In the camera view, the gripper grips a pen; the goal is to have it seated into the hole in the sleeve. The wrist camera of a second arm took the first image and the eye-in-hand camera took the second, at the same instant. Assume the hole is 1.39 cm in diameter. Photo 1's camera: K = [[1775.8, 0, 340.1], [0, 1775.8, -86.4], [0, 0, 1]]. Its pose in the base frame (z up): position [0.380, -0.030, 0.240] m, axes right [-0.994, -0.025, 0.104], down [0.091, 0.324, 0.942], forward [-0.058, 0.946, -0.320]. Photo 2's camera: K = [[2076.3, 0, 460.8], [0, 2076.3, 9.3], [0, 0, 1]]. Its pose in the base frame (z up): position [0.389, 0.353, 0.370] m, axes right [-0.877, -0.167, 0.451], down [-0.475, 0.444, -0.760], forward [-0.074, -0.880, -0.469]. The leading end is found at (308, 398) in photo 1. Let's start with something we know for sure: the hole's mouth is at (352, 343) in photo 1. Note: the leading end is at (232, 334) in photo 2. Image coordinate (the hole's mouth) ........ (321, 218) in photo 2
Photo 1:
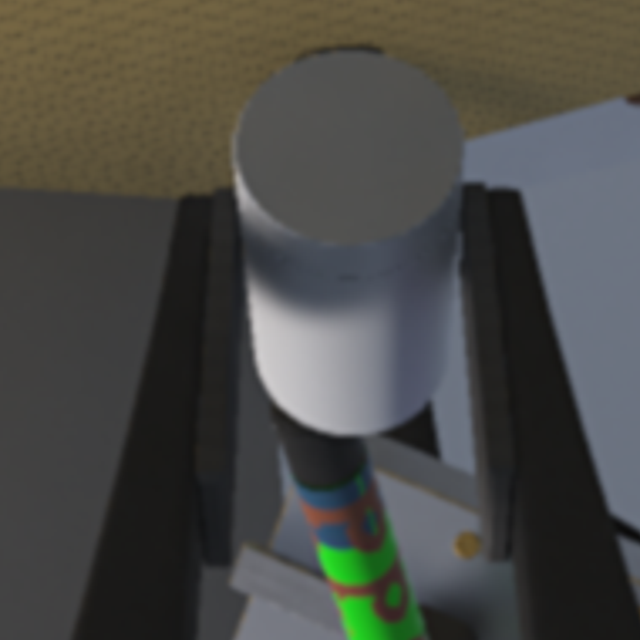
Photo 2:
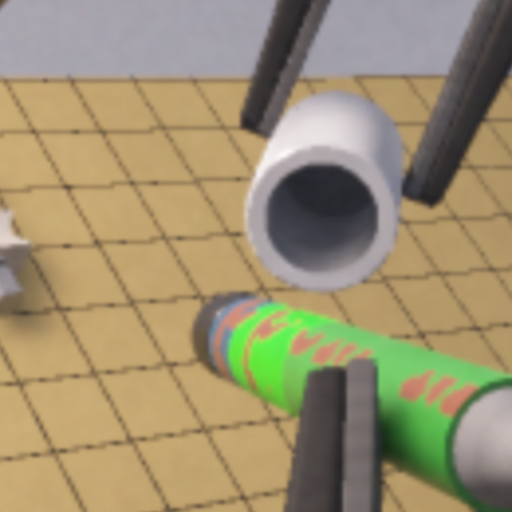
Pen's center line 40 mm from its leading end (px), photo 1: (382, 618)
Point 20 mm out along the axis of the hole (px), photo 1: (354, 431)
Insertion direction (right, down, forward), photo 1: [-0.01, -0.64, -0.77]
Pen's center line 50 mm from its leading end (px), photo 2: (354, 384)
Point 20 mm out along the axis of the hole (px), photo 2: (311, 261)
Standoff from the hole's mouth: 29.7 mm
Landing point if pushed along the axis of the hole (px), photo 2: (256, 263)
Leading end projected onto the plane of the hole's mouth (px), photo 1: (299, 268)

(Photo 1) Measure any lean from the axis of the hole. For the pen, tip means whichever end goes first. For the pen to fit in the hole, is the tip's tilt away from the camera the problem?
Yes

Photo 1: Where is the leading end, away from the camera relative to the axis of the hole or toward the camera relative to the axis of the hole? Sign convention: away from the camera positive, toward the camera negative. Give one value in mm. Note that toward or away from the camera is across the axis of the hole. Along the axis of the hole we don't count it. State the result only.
8.4

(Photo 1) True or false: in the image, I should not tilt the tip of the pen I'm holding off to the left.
True
